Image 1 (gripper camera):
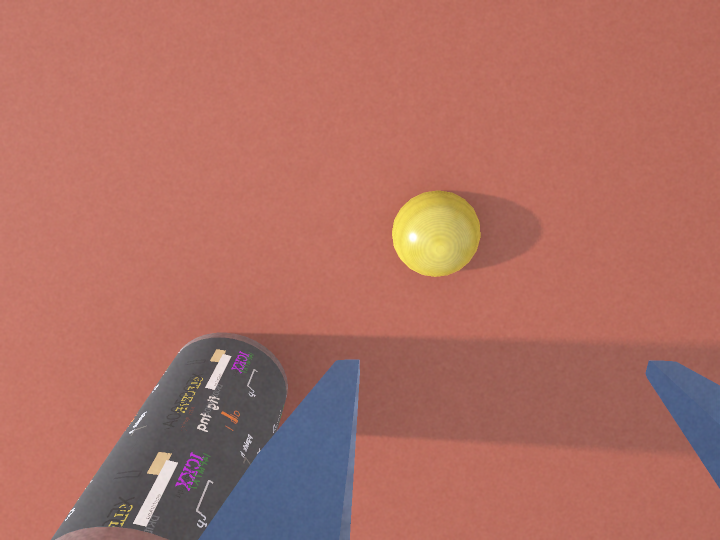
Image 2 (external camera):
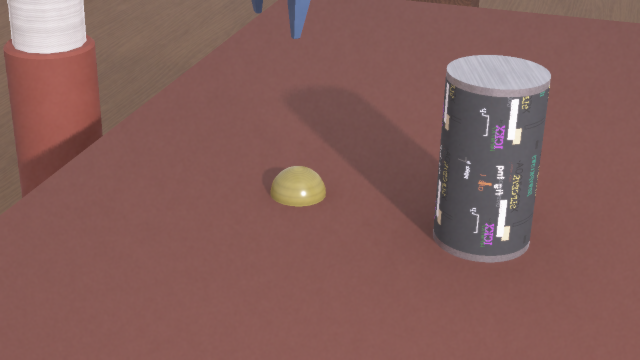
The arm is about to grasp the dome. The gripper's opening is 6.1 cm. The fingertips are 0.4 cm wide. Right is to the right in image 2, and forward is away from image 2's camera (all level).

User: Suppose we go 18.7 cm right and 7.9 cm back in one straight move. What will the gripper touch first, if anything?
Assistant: Nothing
